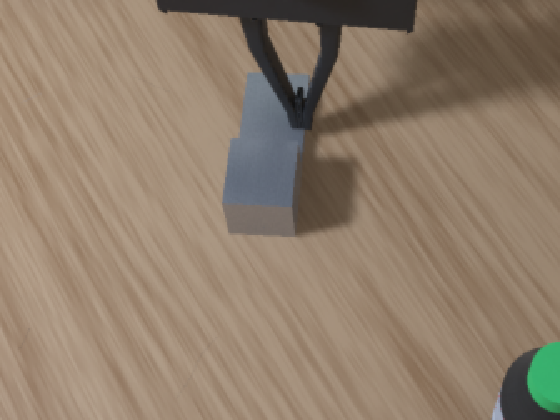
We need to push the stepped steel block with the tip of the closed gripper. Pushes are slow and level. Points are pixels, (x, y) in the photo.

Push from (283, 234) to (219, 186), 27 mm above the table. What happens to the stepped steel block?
It slides, and turns clockwise by about 20° (seen from above).
